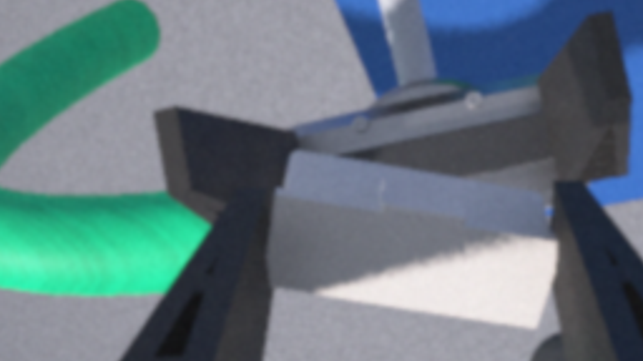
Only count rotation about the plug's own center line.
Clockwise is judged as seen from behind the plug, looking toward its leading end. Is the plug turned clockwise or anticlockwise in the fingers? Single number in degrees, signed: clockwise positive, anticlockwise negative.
13
